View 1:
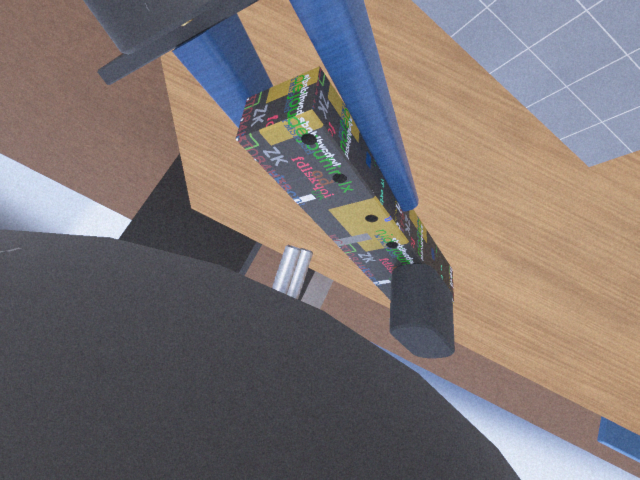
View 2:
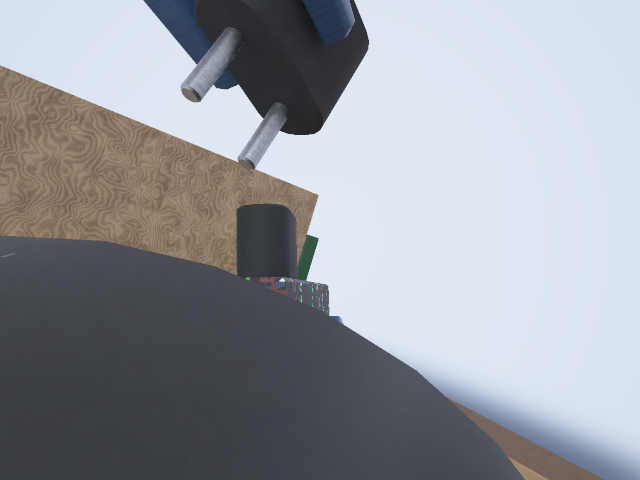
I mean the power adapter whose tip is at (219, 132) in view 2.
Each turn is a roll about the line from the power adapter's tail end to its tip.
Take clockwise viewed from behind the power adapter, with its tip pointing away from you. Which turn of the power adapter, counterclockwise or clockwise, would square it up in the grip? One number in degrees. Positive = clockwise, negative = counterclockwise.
+4.5
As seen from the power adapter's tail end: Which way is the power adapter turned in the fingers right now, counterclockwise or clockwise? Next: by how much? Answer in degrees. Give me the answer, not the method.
4.5° counterclockwise
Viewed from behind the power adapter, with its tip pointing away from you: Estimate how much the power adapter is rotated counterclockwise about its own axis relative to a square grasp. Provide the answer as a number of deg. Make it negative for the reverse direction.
+4.5
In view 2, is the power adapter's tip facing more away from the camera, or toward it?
Toward
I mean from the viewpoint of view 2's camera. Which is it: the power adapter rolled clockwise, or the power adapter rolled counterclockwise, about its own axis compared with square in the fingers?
Clockwise
